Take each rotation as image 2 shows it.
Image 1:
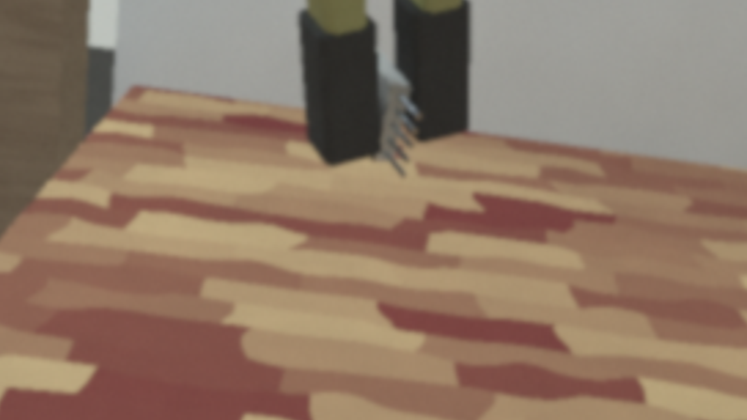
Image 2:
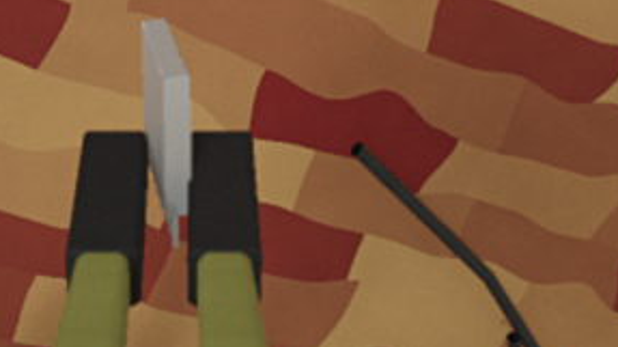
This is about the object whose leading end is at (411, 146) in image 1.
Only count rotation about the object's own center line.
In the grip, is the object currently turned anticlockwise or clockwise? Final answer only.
Anticlockwise

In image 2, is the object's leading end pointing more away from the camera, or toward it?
Away

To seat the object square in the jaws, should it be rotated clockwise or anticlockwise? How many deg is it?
Clockwise, 15°
